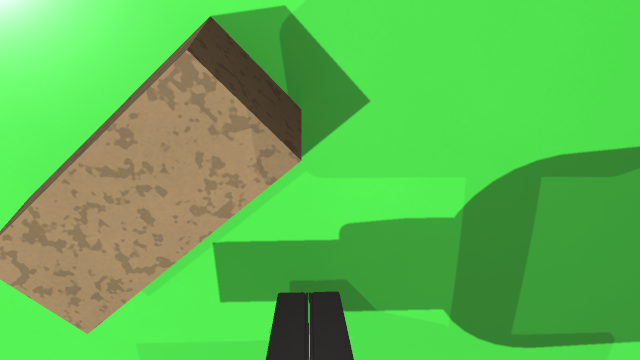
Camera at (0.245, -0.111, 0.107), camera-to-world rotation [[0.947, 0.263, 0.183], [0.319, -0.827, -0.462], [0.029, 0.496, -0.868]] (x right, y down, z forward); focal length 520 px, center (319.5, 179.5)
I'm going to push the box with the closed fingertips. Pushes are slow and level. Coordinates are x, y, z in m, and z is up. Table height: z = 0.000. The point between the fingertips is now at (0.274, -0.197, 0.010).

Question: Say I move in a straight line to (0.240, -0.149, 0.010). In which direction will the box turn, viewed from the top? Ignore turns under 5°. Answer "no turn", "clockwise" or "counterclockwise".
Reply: counterclockwise

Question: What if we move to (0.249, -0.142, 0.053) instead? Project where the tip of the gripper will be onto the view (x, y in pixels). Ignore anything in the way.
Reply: (257, 186)
